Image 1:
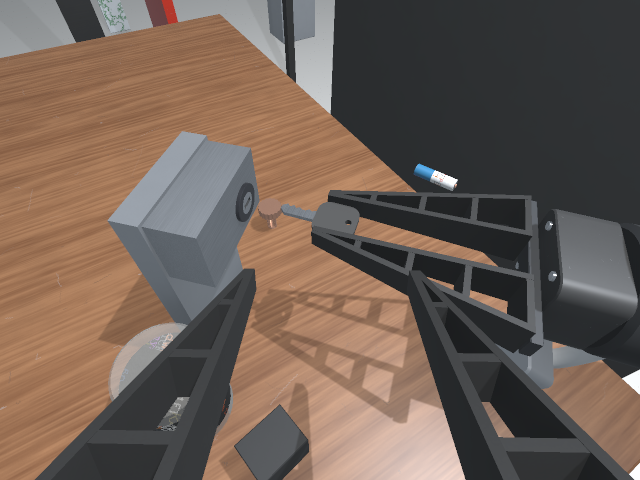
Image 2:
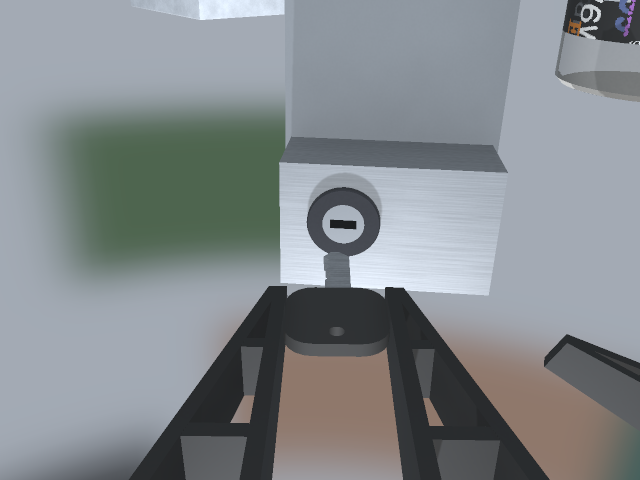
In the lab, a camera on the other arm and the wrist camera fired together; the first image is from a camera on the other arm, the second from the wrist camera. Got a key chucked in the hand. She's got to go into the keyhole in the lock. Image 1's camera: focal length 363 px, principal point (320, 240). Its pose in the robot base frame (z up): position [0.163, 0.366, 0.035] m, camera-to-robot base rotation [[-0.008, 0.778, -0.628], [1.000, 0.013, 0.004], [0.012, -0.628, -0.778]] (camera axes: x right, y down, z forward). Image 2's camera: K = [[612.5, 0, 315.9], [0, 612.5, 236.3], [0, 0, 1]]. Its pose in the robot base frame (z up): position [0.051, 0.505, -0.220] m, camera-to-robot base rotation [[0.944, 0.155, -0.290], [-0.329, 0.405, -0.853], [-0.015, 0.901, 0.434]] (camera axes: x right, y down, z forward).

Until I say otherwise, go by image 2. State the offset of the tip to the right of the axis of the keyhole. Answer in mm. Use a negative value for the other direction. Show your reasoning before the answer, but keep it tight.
Tip at (335, 255), keyhole at (343, 224)
Gap along the axis ≈ 22.9 mm
Pushed straight in, it lands at (339, 225)
Its miss has a component of 3.5 px to the left
Scale that way ≈ 2.89 px/mm
Offset = 3.5 / 2.89 = 1.2 mm
Answer: -1.2

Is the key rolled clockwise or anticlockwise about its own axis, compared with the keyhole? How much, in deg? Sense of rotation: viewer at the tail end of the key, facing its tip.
1° anticlockwise

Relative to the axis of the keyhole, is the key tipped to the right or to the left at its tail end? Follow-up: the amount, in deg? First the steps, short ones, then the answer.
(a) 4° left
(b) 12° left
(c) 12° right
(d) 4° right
Tip at (335, 255)
30 mm back along its center line: (335, 307)
If it were straight, that would be at (327, 307)
The difference has a component of 8.5 px to the right
At about 3.73 px/mm, that's 8.5 / 3.73 = 2.3 mm
Its tail end leans asin(2.3 / 30) = 4° that way, so its tip points to the left
Answer: d

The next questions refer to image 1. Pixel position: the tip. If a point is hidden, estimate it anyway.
(281, 207)

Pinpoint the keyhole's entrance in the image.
(247, 202)

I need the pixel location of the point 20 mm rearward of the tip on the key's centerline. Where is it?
(311, 215)

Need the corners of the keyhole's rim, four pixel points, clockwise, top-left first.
(249, 196), (250, 199), (245, 209), (244, 206)

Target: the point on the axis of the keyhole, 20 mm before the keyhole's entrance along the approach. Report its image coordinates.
(277, 208)

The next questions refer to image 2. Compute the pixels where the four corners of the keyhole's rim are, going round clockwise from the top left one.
(330, 219), (356, 220), (356, 229), (330, 227)

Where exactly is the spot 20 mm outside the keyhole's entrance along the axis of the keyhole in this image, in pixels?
(339, 250)

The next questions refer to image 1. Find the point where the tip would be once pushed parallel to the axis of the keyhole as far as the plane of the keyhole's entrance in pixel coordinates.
(248, 201)
